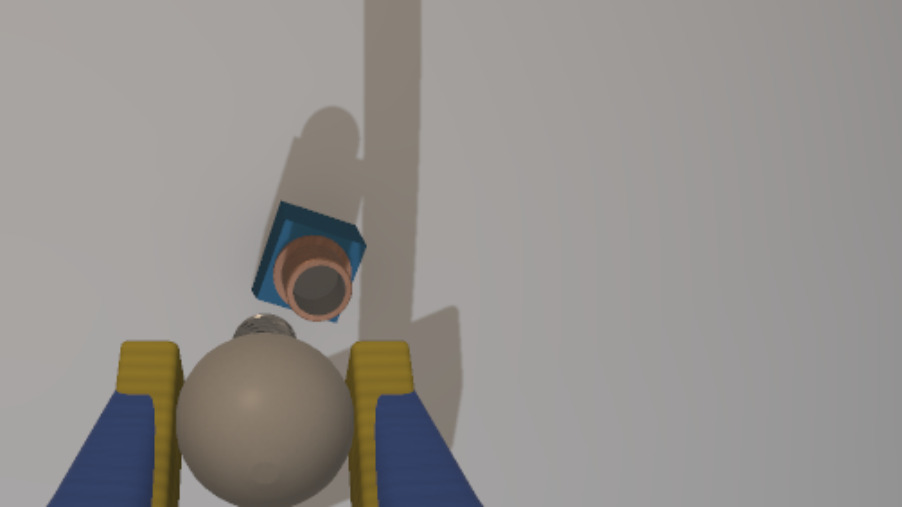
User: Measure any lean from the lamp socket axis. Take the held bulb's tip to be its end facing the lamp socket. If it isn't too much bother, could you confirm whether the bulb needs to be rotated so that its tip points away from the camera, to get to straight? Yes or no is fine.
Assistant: Yes
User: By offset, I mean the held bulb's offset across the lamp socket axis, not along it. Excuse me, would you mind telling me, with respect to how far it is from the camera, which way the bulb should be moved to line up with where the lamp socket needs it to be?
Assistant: Farther from the camera
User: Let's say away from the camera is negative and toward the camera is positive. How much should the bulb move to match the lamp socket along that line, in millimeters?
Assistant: -11.9 mm
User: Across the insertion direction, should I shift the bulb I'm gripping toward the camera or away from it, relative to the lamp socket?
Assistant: I should shift it away from the camera.
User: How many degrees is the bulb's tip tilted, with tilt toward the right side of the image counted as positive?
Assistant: 5°
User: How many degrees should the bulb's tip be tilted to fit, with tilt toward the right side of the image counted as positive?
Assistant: -5°
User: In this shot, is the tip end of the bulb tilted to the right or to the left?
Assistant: It's tilted to the right.
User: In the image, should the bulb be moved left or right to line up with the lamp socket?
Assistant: Right
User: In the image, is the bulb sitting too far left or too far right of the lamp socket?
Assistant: Left
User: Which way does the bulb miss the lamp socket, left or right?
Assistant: left
